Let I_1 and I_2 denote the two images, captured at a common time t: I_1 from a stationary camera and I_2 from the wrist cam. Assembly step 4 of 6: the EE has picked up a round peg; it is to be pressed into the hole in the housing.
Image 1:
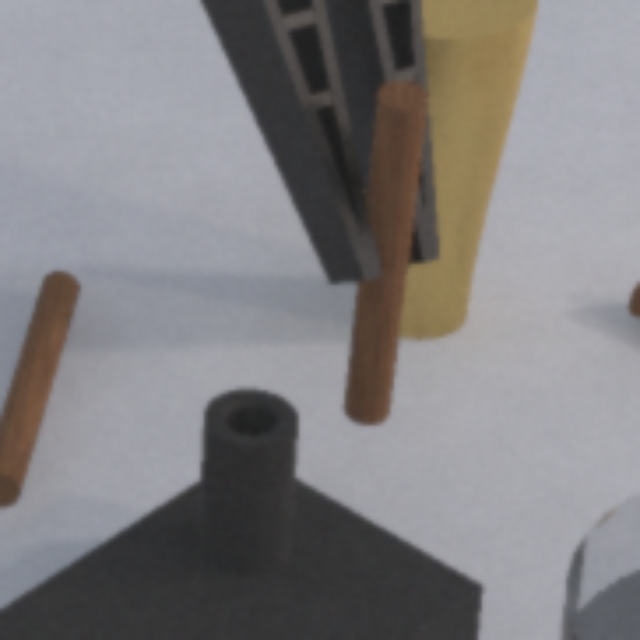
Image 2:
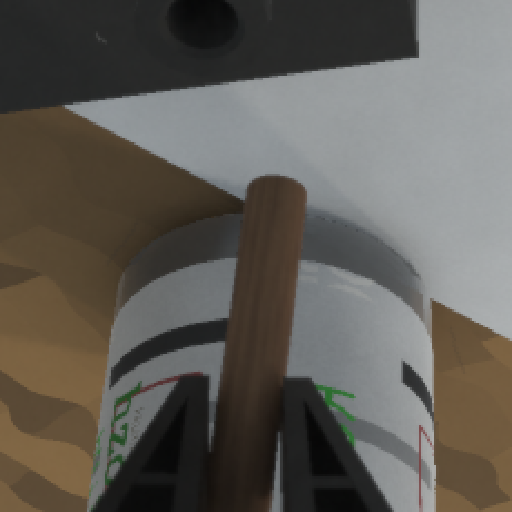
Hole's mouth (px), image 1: (251, 416)
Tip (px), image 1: (366, 409)
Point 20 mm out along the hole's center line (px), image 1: (257, 311)
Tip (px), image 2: (276, 192)
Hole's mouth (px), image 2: (201, 26)
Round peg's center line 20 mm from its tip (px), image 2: (257, 341)
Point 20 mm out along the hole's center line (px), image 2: (186, 162)
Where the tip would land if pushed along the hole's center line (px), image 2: (280, 137)
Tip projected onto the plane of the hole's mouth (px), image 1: (363, 455)
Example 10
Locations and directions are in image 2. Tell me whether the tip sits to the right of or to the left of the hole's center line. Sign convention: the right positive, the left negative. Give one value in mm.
10
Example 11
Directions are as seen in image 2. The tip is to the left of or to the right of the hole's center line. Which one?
Right
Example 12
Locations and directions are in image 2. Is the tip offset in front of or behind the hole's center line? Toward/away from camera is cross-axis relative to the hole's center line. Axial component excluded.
Behind
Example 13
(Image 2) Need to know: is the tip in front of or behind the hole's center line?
Behind
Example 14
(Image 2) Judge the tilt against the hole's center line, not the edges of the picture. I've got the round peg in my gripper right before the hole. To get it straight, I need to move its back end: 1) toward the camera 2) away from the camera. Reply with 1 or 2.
1
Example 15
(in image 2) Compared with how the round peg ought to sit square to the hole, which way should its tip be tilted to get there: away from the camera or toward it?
Away from the camera
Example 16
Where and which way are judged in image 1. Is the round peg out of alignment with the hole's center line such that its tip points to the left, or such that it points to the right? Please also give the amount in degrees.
1° left
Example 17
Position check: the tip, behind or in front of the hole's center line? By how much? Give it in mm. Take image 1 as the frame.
7 mm in front
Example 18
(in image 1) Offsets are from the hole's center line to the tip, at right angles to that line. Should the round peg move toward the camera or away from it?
away
